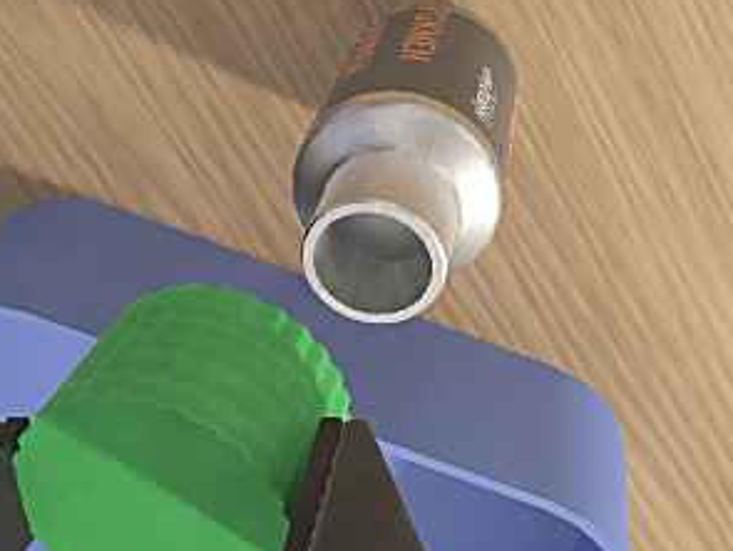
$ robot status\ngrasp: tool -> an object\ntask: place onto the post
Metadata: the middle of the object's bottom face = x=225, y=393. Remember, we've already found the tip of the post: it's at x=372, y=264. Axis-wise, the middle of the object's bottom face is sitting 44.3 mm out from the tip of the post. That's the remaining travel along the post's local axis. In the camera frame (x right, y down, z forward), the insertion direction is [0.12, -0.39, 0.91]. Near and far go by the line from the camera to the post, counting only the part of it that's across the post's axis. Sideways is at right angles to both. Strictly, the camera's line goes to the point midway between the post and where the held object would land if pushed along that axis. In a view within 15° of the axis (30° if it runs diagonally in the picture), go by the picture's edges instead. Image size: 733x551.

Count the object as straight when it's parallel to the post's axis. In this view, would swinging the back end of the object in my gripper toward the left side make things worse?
Yes
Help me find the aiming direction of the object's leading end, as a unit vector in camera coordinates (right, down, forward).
[0.21, -0.39, 0.90]
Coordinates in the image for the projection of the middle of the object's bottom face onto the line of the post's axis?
x=299, y=483
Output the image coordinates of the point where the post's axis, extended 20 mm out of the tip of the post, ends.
x=344, y=347
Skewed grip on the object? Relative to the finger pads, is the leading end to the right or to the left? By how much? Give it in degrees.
right, 11 deg
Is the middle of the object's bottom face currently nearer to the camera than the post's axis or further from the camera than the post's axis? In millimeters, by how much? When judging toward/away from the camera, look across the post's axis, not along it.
nearer, 8.9 mm
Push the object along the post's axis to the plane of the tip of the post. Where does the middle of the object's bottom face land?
x=319, y=192
